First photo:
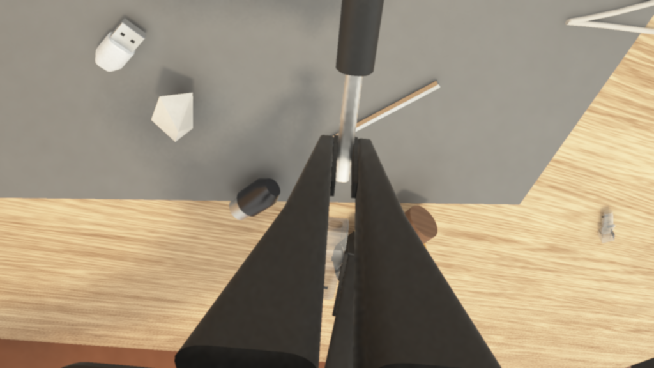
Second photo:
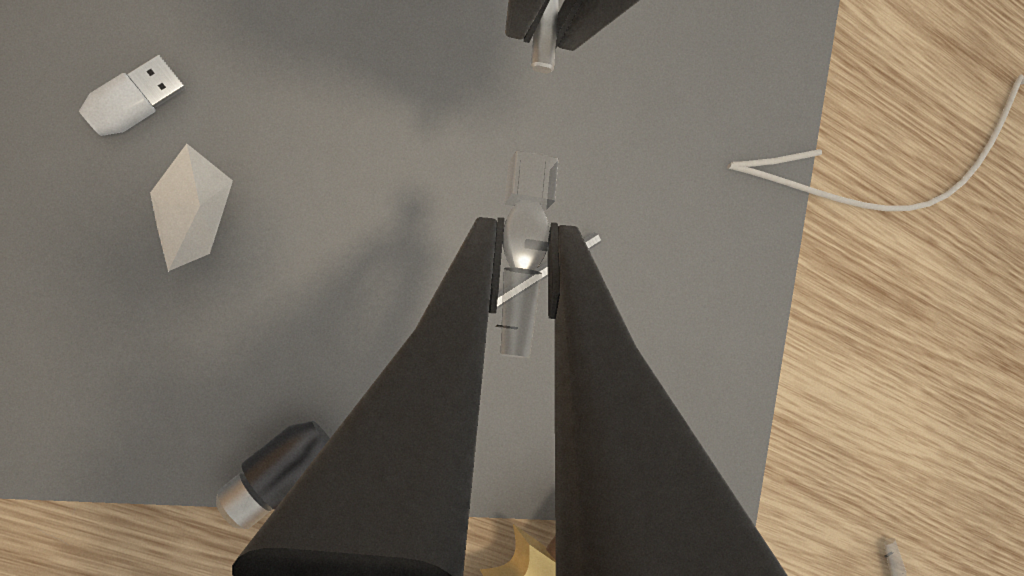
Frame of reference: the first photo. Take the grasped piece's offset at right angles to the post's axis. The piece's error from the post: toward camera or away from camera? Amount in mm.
Away from camera, 1 mm.
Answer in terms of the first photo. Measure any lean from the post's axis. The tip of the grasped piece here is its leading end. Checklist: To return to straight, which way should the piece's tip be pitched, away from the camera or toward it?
The tip should be pitched 2° away from the camera.
